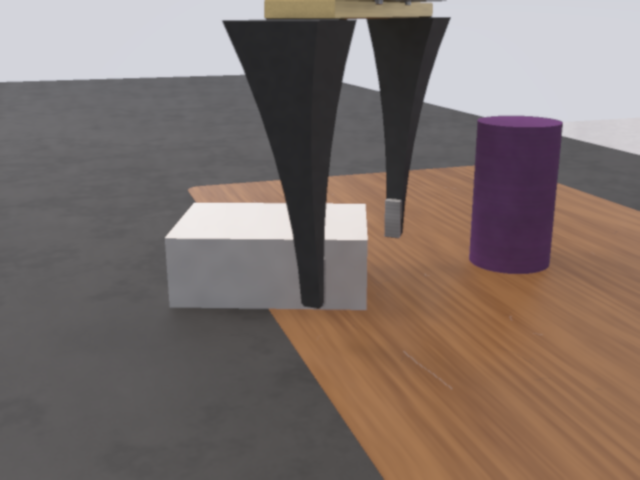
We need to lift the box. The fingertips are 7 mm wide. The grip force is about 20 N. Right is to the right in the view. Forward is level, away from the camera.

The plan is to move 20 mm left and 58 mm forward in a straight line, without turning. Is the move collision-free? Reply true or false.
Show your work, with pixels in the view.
Path of the gripper's tip: [358, 266] to [311, 227]
Height above the table: 14 mm to 14 mm
After 30 mm, a finger hits the box at [283, 239].
Answer: false
